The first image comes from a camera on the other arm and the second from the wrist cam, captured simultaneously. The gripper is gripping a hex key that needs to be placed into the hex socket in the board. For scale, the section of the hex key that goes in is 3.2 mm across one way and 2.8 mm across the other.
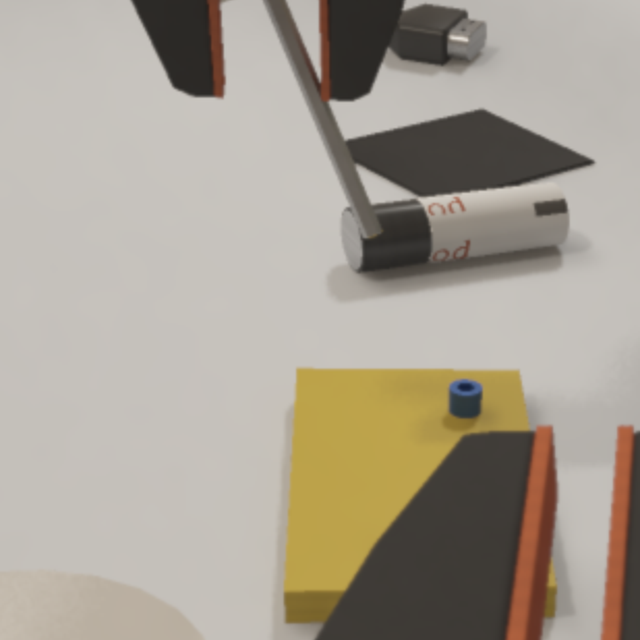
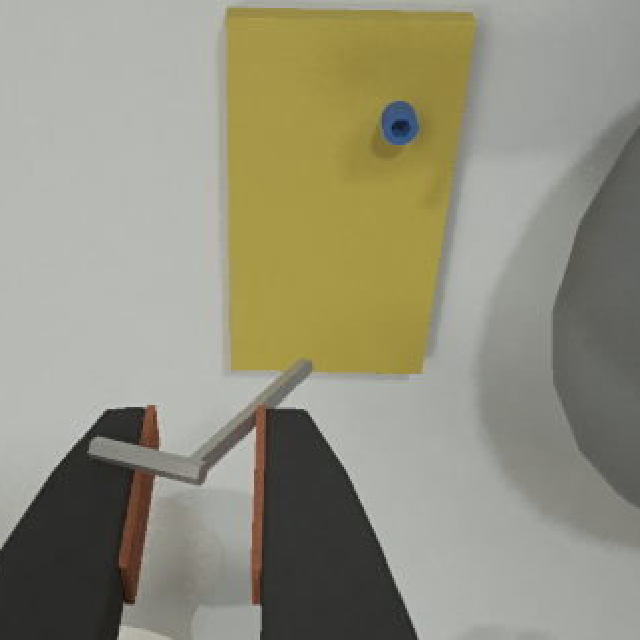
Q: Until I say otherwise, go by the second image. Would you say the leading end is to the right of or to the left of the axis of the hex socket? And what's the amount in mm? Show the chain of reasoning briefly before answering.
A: Leading end at (305, 366), hex socket at (400, 128)
Gap along the axis ≈ 39.6 mm
Pushed straight in, it lands at (301, 247)
Its miss has a component of 111.8 px to the left
Scale that way ≈ 5.47 px/mm
Offset = 111.8 / 5.47 = 20.4 mm
Answer: Left, 20.4 mm

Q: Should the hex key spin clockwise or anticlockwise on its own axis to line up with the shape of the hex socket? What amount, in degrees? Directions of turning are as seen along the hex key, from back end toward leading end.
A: Clockwise, 1°

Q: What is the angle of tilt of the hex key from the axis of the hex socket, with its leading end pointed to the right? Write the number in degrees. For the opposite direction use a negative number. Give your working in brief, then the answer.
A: Leading end at (305, 366)
30 mm back along its center line: (227, 438)
If it were straight, that would be at (308, 493)
The difference has a component of 71.6 px to the left
At about 7.3 px/mm, that's 71.6 / 7.3 = 9.8 mm
Its back end leans asin(9.8 / 30) = 19° that way, so its leading end points to the right
Answer: 19

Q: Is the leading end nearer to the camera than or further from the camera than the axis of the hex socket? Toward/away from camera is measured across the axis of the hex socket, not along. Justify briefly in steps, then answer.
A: The second image: leading end at (305, 366), hex socket at (400, 128)
The first image: leading end at (373, 235), hex socket at (465, 387)
Let g be the gap along the axis, d the offset away from the second image's camera, and s the offset to the right in the second image
s ≈ -20.4 mm
In the second image it looks 30.4 mm out along the axis: 0.38 g + 0.91 d + 0.14 s = 30.4
In the first image it looks 23.0 mm out along the axis: 0.88 g - 0.47 d + 0.12 s = 23.0
Solving: g = 39.6 mm, d = 20.0 mm
Answer: Further

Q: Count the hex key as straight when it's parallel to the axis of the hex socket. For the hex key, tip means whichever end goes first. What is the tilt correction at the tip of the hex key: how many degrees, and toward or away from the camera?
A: 18° toward the camera

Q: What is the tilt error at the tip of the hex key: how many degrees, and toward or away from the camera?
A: 18° away from the camera
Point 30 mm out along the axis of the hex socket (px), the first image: (469, 234)
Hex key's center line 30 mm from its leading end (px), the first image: (293, 46)
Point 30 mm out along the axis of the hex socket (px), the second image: (419, 205)
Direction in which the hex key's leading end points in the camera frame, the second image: [0.39, -0.43, 0.82]
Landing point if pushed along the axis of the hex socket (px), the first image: (375, 453)
